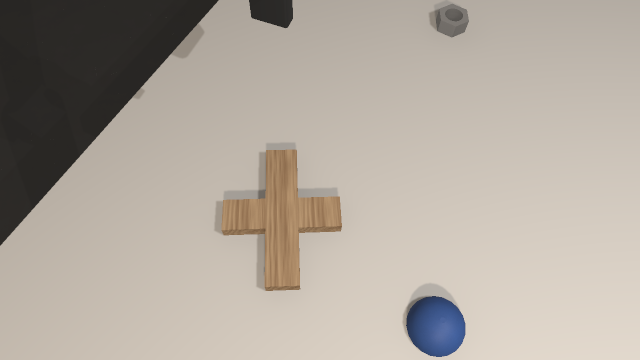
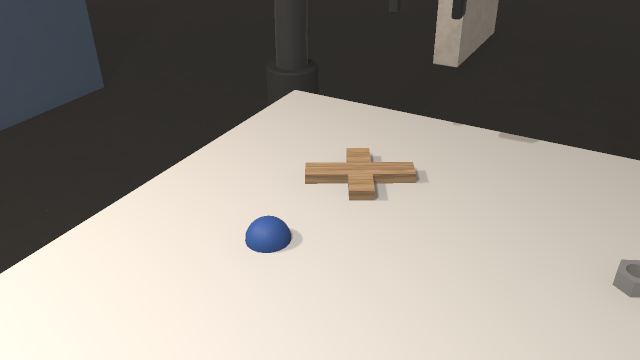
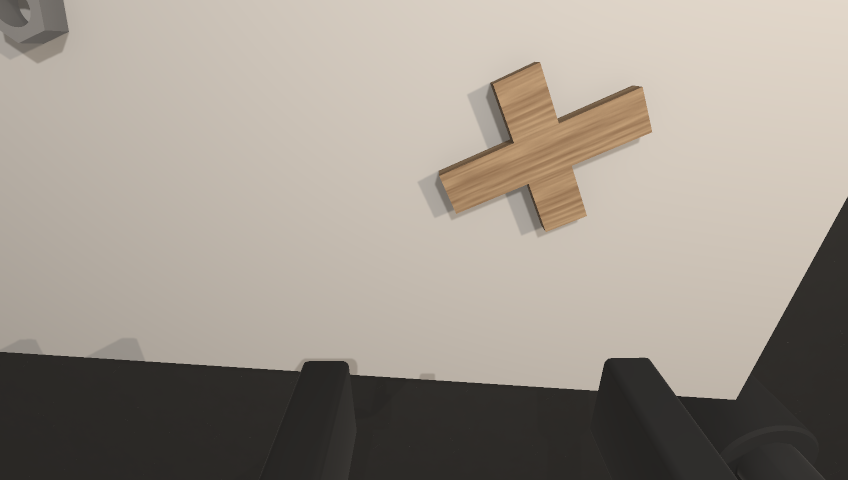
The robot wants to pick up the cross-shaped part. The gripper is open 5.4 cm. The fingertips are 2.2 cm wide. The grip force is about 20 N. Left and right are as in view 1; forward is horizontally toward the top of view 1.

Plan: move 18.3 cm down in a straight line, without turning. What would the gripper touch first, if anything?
Nothing
